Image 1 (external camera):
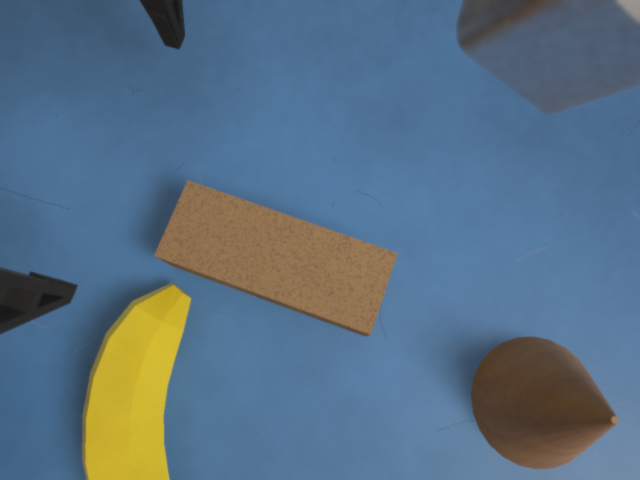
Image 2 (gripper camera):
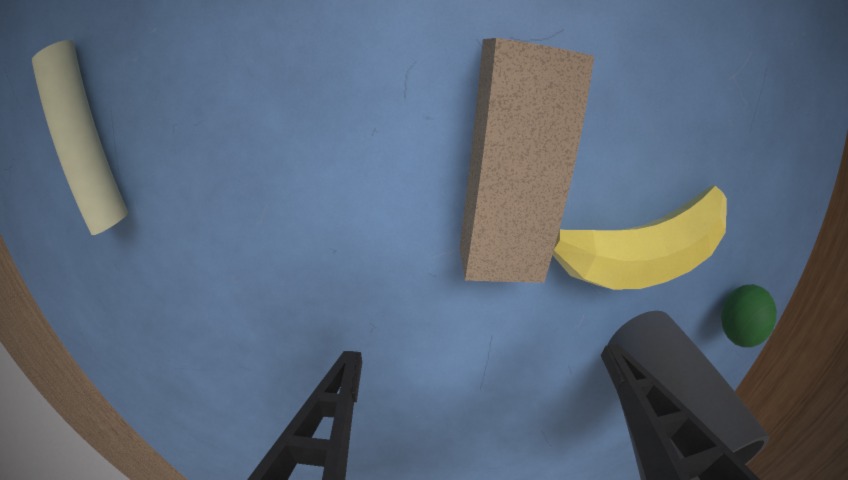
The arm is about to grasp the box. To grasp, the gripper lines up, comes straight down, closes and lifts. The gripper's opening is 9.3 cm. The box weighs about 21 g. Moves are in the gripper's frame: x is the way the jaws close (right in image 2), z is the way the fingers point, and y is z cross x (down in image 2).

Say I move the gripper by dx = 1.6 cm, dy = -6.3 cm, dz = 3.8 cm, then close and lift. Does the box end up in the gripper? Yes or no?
Yes
